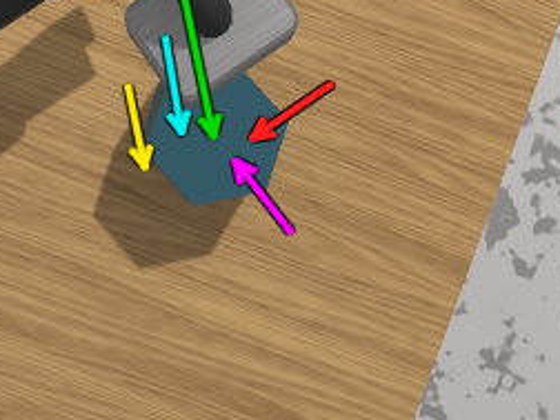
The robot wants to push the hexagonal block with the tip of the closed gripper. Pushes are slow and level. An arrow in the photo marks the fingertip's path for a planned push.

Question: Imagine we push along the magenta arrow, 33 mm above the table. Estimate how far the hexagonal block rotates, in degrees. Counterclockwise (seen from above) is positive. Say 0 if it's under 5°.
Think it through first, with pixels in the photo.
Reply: The push goes from (289, 231) to (236, 161).
In the photo, it goes mostly up.
The center of mass is at (211, 134). Projected to the push's height, it's at (215, 135).
The push's line passes through the center of mass.
Pushing up, through the center of mass, slides it with almost no turn.
Answer: 0
